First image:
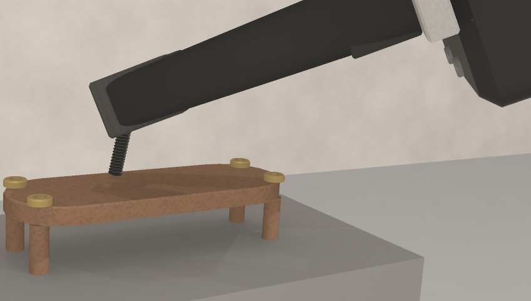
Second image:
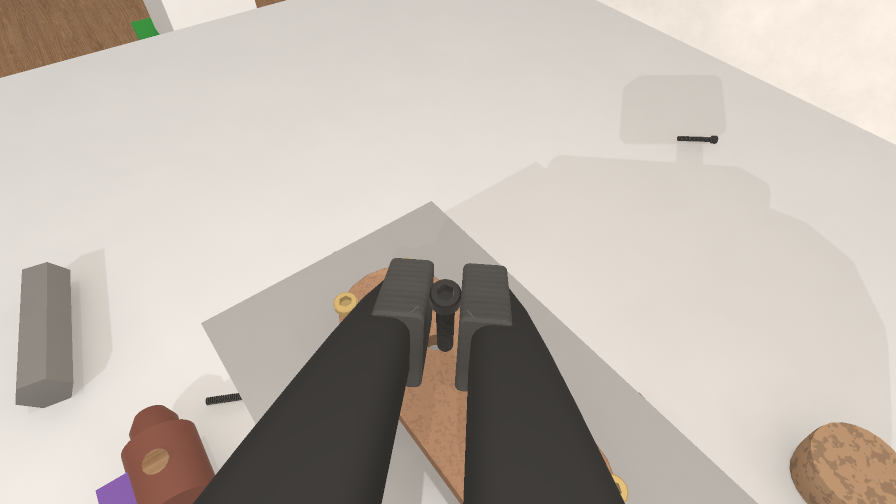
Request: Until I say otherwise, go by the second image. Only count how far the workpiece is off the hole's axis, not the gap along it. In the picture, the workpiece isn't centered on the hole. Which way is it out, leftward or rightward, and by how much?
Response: Rightward, 2 mm

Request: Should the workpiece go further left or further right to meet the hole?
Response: left

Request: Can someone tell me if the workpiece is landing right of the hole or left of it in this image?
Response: It's landing right of it.

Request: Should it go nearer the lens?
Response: No

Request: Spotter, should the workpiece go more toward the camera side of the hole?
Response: No

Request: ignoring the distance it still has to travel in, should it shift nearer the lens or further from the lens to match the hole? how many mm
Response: further from the lens, 2 mm

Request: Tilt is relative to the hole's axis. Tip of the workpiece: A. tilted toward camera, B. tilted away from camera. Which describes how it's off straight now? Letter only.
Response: B

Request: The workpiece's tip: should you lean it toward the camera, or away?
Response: toward
